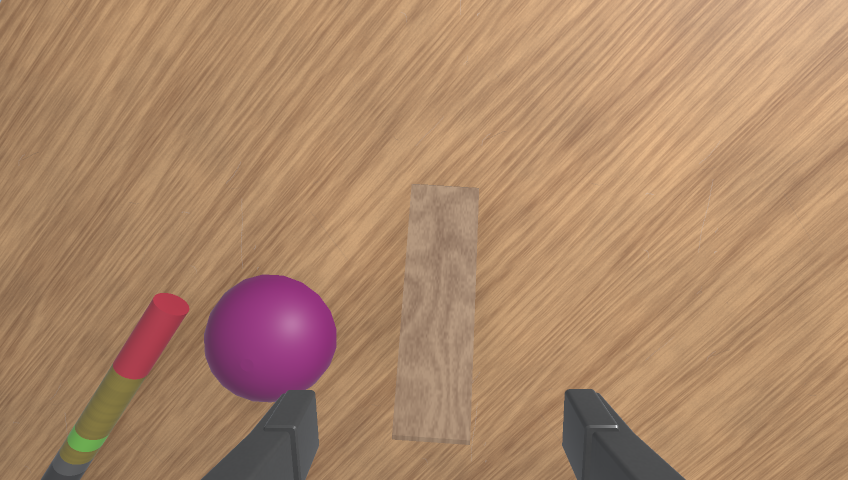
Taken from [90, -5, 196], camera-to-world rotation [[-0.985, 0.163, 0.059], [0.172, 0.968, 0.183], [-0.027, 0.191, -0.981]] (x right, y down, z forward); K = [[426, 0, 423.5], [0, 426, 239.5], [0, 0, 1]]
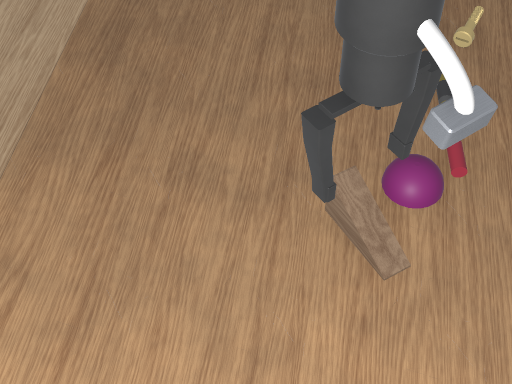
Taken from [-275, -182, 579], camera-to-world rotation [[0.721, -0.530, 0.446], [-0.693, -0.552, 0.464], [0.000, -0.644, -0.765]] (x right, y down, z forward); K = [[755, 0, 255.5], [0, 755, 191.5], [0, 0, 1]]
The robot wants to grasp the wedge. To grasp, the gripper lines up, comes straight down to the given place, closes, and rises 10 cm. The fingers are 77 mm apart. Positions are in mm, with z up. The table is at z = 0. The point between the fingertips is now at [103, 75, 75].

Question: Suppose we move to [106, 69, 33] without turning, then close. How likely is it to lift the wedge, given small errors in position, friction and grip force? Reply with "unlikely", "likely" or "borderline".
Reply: likely

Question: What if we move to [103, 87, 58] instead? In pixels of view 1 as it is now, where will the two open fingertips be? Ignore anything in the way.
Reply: [336, 420] and [551, 420]

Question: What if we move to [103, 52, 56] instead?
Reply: [318, 326] and [538, 324]

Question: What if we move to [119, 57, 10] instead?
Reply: [313, 303] and [481, 301]

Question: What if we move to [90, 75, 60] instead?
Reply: [363, 387] and [585, 386]
